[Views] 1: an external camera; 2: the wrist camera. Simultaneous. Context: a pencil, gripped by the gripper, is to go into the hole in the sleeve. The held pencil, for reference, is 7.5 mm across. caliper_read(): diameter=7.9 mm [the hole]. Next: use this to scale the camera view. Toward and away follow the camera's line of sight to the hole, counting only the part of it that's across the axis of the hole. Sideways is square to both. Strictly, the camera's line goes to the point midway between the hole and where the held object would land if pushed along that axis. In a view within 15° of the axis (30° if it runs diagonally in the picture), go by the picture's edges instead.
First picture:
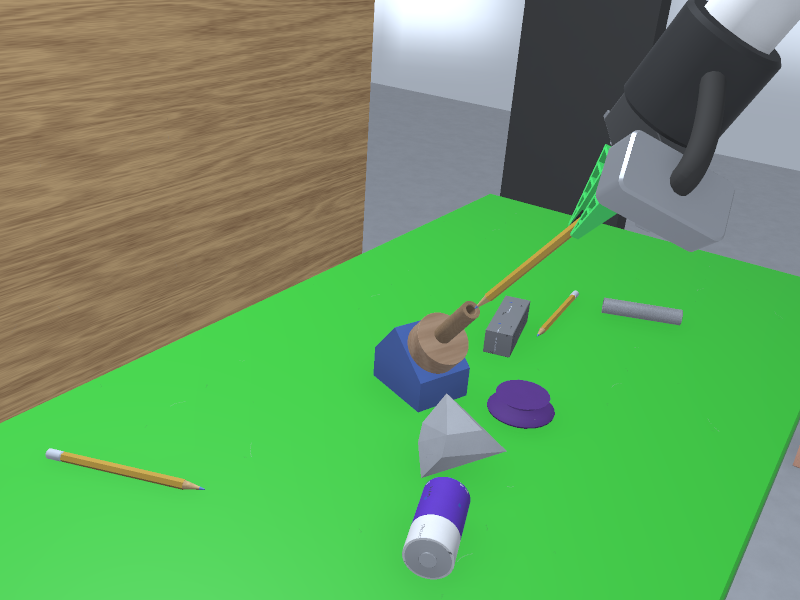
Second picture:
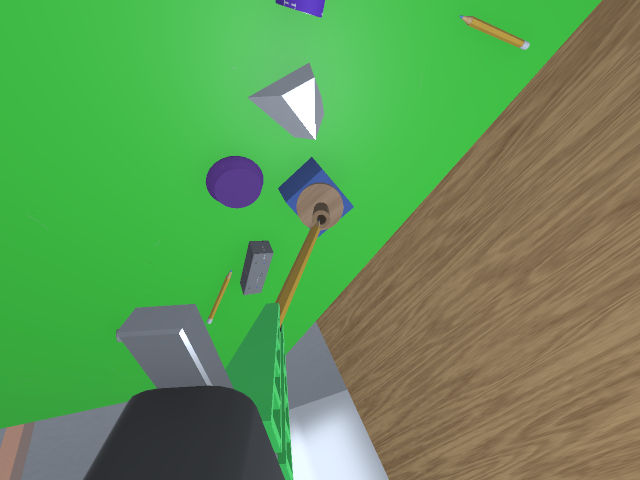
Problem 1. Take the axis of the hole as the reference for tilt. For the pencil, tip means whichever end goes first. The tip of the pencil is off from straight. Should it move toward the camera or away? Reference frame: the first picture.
away
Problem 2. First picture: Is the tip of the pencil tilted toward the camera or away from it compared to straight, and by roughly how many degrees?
Toward the camera, 20.0°
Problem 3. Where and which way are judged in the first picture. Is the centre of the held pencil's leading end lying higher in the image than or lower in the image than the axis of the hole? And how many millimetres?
1.1 mm lower
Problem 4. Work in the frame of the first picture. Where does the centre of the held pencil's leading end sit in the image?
(474, 308)
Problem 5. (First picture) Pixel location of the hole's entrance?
(471, 309)
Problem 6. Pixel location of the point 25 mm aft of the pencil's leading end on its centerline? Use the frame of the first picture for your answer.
(497, 290)
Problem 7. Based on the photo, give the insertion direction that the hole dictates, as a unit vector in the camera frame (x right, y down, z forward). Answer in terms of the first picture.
[-0.42, 0.44, 0.79]
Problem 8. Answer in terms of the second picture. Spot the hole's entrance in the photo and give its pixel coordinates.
(321, 219)
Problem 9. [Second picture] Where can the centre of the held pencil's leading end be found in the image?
(319, 220)
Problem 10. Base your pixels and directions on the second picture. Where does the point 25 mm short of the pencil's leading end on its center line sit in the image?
(312, 235)
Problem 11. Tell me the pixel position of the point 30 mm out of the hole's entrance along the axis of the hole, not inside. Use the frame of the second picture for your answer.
(320, 227)
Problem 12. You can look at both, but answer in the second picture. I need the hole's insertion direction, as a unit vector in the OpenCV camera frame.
[0.01, -0.28, 0.96]
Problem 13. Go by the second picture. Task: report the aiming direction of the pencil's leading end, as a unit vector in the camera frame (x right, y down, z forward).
[0.21, -0.53, 0.82]
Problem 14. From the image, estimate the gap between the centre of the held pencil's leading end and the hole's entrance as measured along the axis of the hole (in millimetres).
2.8
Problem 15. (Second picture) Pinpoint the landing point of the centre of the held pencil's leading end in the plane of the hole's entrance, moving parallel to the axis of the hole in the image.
(319, 219)
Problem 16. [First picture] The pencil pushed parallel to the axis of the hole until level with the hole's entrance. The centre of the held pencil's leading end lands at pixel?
(472, 310)
